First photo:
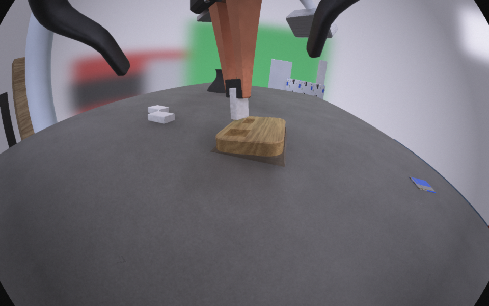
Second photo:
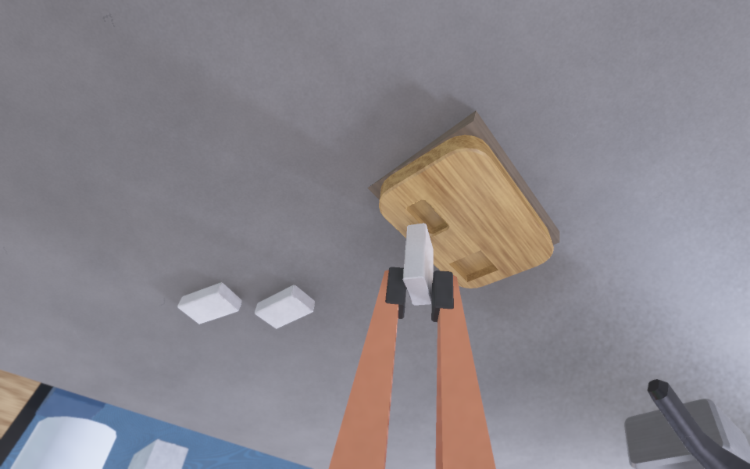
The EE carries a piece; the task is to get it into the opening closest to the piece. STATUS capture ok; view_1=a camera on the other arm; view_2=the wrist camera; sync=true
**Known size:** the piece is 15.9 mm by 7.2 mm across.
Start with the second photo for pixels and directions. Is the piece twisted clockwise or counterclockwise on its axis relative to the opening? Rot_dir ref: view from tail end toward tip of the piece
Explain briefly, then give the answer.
Across its tip, its midline runs from (412, 239) to (428, 237)
Matched to the opening, that would run from (413, 241) to (427, 234)
So it's rolled about 24° clockwise
Final answer: Clockwise
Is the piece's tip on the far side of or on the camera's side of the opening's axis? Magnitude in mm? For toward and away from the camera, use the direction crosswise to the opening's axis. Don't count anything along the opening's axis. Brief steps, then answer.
The second photo: tip at (420, 238), opening at (427, 218)
The first photo: tip at (240, 118), opening at (248, 120)
Let g be the gap along the axis, d the offset away from the second photo's camera, and s the offset to the right in the second photo
s ≈ -2.5 mm
In the second photo it looks 7.4 mm out along the axis: 0.67 g + 0.74 d + 0.01 s = 7.4
In the first photo it looks 2.3 mm out along the axis: 0.97 g - 0.16 d - 0.18 s = 2.3
Solving: g = 3.1 mm, d = 7.2 mm
Final answer: Far side, 7.2 mm
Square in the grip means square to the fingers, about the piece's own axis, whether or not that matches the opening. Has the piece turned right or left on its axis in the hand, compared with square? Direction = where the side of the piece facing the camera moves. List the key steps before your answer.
Across its tip, its midline runs from (412, 239) to (428, 237)
Square in the fingers, that would run from (412, 237) to (429, 238)
So it's rolled about 16° left
Final answer: Left
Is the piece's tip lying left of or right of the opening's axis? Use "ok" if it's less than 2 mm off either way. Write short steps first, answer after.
Tip at (420, 238), opening at (427, 218)
Gap along the axis ≈ 3.1 mm
Pushed straight in, it lands at (420, 232)
Its miss has a component of 6.6 px left
Scale that way ≈ 2.62 px/mm
Offset = 6.6 / 2.62 = 2.5 mm
Final answer: Left
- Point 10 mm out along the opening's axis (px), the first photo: (248, 109)
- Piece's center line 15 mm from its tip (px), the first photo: (239, 100)
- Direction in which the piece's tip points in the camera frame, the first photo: [0.04, 0.91, 0.41]
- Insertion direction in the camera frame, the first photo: [0.01, 0.91, 0.41]
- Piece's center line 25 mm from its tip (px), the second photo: (418, 291)
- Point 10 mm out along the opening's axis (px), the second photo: (427, 237)
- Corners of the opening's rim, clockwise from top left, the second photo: (404, 209), (423, 199), (449, 227), (431, 236)
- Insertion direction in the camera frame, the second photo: [0.10, -0.70, 0.70]
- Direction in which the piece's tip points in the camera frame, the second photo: [0.12, -0.72, 0.69]
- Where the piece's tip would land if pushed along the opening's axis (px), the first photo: (240, 121)
